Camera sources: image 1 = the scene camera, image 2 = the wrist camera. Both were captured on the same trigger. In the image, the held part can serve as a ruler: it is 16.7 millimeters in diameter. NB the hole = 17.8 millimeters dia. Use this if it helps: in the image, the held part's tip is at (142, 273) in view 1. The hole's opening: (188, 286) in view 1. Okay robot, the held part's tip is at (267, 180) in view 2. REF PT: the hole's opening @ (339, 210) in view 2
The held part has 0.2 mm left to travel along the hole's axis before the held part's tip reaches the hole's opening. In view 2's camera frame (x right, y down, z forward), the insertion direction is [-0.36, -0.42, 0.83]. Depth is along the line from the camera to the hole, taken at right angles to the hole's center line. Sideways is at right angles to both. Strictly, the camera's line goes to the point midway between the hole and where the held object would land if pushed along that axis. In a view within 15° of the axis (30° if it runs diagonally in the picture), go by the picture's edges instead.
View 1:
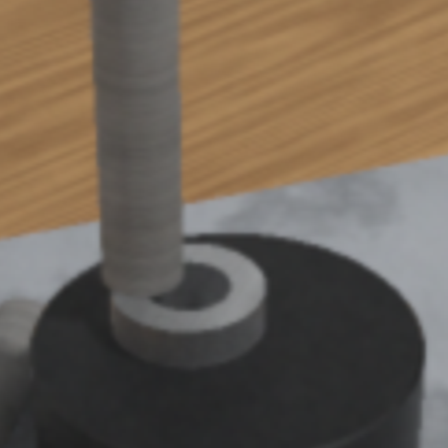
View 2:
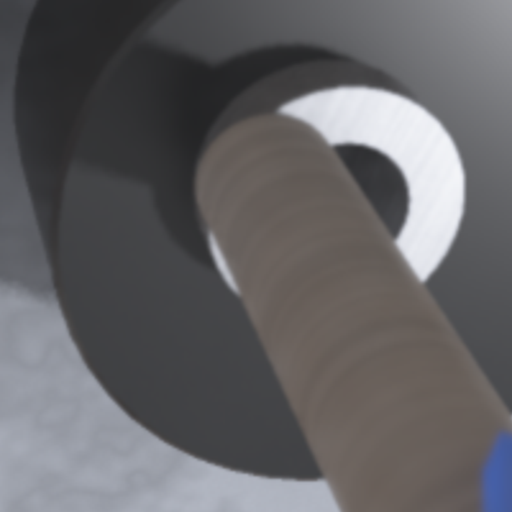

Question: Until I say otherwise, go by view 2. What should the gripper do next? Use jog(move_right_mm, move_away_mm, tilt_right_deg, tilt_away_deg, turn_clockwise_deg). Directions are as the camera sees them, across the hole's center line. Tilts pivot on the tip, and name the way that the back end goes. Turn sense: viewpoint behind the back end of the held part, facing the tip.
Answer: jog(5.5, 8.7, 0, 0, 0)
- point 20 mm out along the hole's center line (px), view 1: (186, 203)
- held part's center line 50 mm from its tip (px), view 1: (136, 59)
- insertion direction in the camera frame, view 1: [-0.04, 0.82, 0.58]
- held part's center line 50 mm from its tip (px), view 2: (399, 415)
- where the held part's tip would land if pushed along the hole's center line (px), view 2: (266, 179)
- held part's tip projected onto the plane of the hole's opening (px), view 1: (142, 274)
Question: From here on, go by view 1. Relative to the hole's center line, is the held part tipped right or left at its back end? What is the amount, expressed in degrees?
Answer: 0°
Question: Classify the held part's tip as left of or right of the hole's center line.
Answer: left
